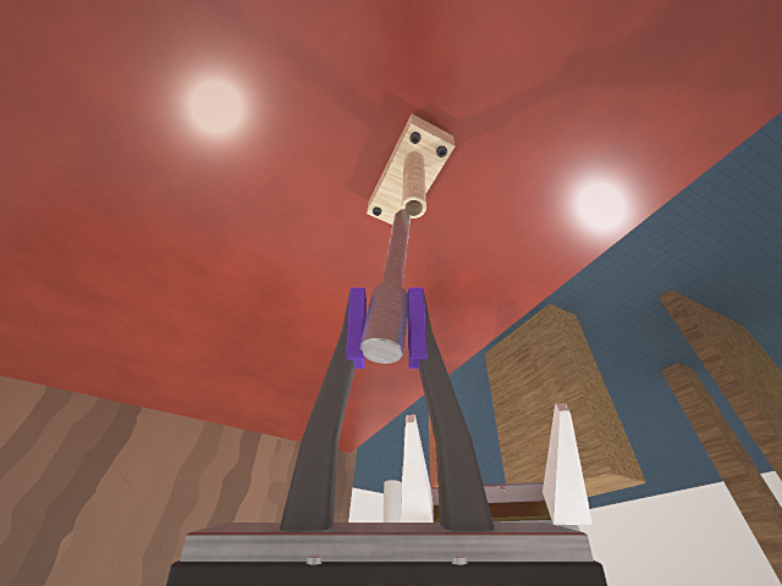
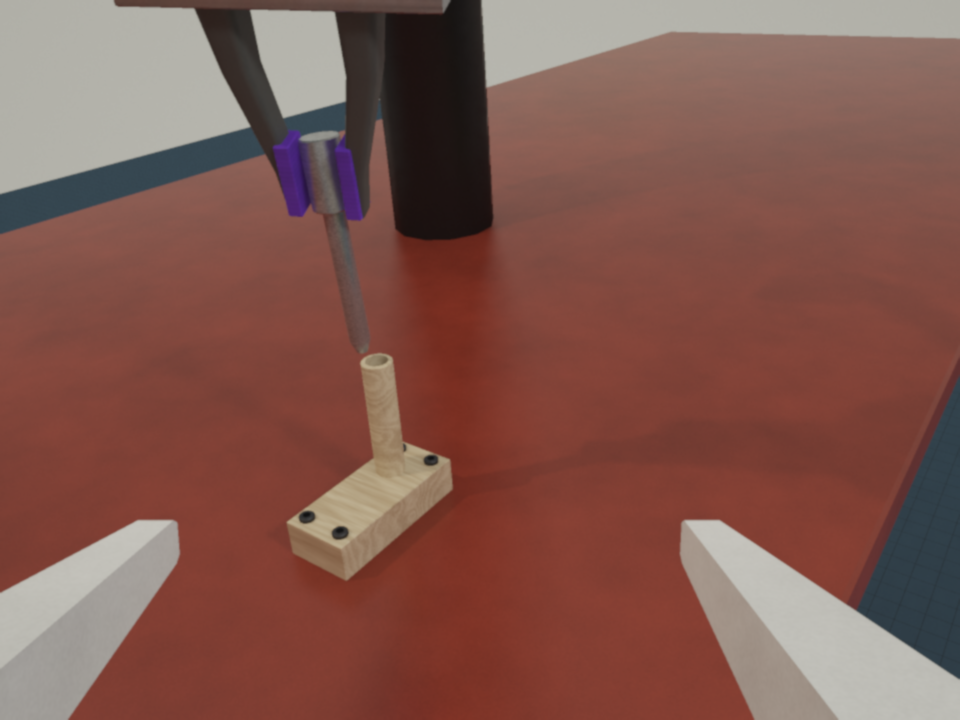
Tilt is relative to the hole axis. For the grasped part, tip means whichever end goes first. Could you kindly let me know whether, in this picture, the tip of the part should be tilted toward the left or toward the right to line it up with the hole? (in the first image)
The tip should be tilted toward the left.
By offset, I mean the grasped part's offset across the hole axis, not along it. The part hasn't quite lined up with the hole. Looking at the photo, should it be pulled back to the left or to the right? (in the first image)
It should be pulled back to the right.
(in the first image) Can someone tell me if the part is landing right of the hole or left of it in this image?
It's landing left of it.
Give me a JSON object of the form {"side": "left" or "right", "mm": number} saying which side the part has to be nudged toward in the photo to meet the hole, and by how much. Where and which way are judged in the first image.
{"side": "right", "mm": 5}
